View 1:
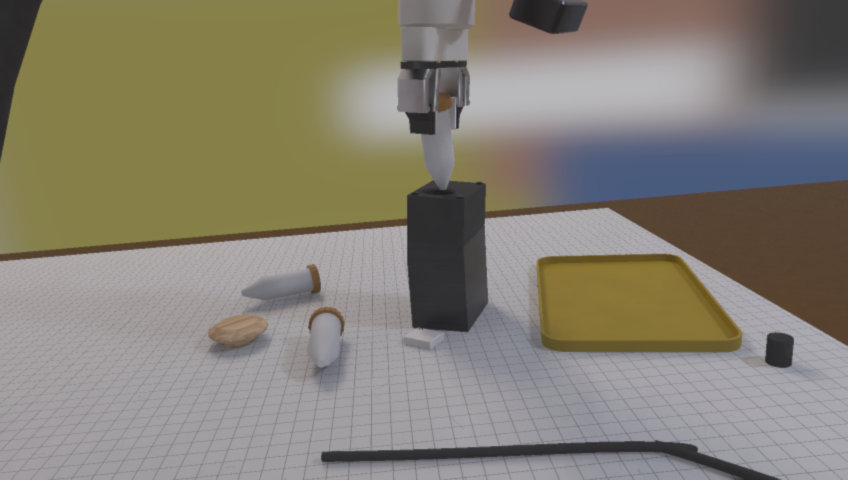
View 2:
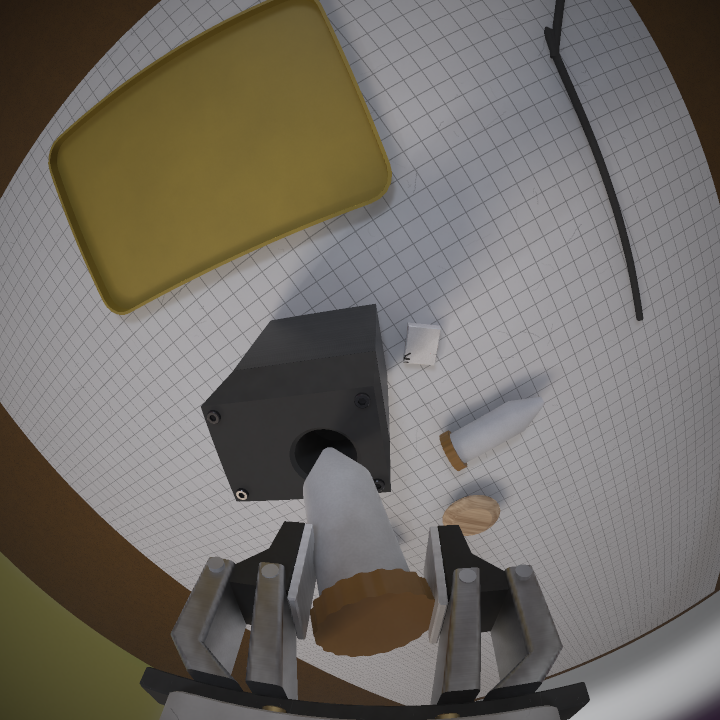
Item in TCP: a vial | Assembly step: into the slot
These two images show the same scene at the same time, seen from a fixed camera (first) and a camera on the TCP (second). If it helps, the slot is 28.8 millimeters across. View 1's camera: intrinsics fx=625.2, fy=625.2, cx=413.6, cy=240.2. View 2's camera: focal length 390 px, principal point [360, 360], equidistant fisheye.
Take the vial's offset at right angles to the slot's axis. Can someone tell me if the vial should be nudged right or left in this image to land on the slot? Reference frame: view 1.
It should be nudged left.
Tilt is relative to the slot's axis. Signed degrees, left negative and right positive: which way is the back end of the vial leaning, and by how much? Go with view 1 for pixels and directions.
-7°
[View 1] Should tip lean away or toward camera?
toward
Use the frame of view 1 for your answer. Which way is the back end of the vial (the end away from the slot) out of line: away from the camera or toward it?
Toward it
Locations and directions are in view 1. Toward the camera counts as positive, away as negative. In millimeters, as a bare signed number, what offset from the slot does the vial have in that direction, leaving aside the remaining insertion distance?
4.7
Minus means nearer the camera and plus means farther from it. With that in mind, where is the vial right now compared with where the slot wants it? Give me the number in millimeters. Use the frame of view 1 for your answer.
-4.7 mm
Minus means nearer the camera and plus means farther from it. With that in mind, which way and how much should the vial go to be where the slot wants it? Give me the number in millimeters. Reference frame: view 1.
+4.7 mm
